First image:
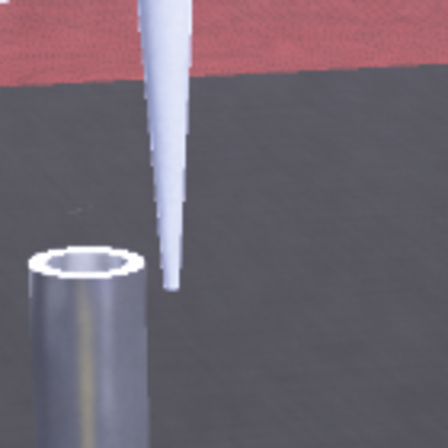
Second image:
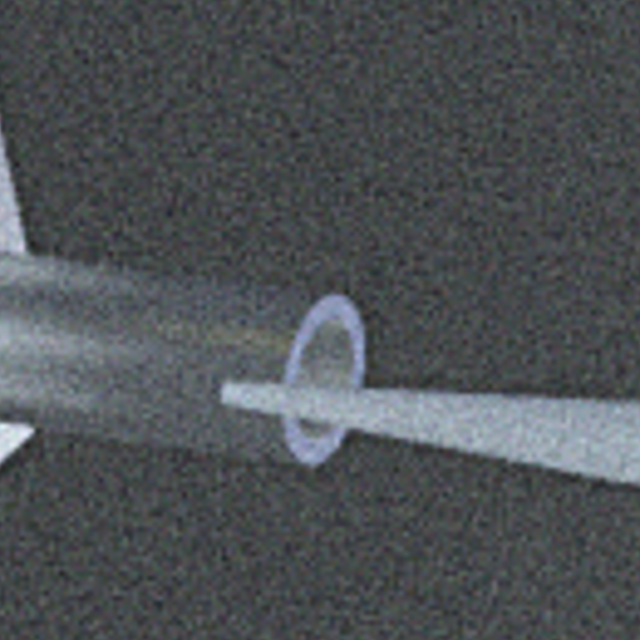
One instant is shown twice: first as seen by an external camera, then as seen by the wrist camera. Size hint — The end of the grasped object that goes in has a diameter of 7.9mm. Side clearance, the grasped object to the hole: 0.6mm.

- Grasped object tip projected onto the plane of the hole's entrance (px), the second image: [224, 392]
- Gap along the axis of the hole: 0 mm
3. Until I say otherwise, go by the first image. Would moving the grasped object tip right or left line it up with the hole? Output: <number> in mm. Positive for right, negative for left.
-9
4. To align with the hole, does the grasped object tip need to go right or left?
Left
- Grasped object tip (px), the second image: [226, 392]
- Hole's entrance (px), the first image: [86, 262]
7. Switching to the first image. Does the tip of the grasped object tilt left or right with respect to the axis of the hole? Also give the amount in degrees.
0 degrees
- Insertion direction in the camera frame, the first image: [-0.01, 0.89, 0.45]
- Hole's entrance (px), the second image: [325, 379]
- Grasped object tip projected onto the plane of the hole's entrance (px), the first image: [171, 289]
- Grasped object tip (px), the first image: [171, 287]
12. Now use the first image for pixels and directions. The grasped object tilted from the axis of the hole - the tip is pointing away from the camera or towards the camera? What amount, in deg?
1 degree away
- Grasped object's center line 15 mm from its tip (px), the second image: [446, 419]
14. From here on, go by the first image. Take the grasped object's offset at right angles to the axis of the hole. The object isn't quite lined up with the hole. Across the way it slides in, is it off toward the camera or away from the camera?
toward
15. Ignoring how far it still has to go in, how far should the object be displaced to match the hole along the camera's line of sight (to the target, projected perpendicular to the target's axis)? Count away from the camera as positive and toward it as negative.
+11 mm
